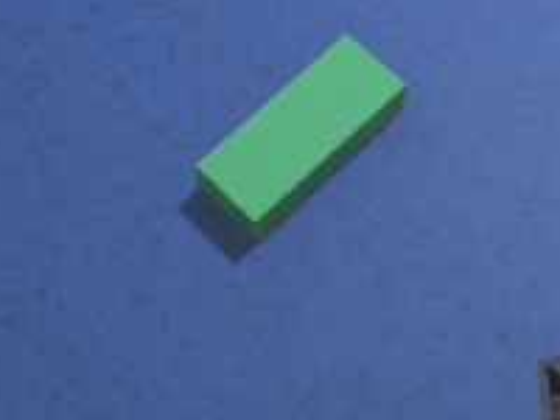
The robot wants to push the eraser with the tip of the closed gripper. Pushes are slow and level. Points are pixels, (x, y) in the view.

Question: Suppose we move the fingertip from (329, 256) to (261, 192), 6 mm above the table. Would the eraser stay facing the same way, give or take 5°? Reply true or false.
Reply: false
